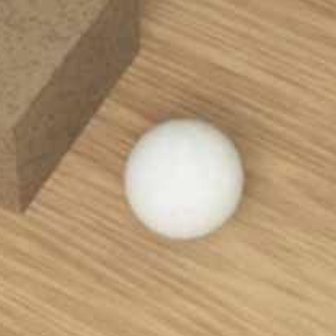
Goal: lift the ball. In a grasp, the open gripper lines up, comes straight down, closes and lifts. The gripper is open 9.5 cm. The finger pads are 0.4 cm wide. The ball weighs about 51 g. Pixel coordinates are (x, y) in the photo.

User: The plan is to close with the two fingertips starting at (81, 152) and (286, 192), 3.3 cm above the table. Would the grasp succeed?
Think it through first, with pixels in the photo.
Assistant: Way in: clear.
The fingers overlap it by 2.1 cm from their tips.
Width at the pads: 5.2 cm
Once gripped, the pads press on it about 10° from head-on.
Weight: about 51 g
Center of mass: (183, 179), 0.1 cm horizontally from the middle of where it's gripped
The pads can hold that.
Answer: Yes.
